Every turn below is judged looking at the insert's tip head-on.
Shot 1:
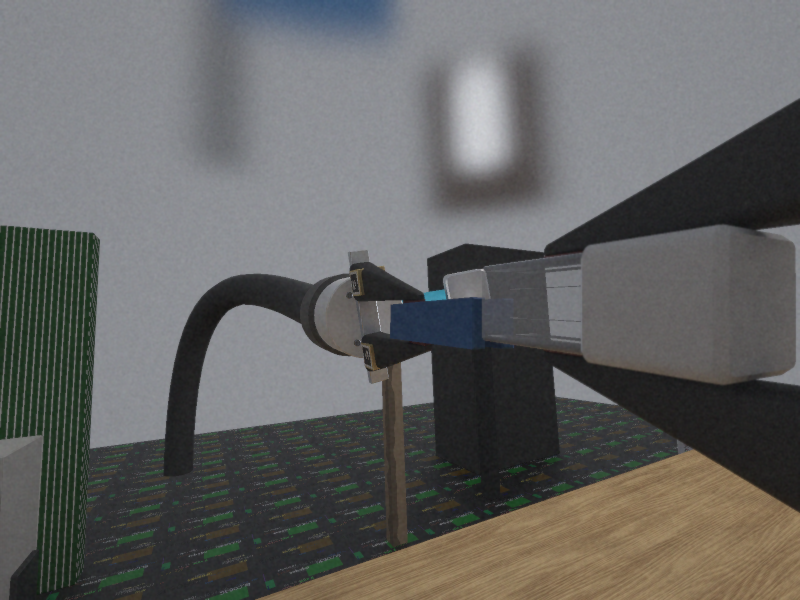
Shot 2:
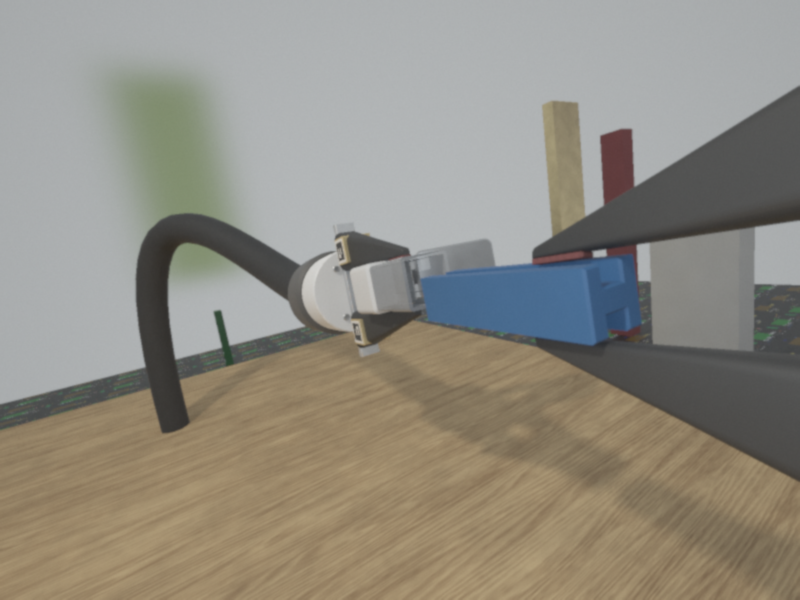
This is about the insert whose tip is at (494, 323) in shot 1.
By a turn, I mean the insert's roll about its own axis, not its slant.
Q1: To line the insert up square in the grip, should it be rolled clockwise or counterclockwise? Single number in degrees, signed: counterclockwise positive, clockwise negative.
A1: 12
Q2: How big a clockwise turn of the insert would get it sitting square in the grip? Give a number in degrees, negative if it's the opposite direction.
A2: -12
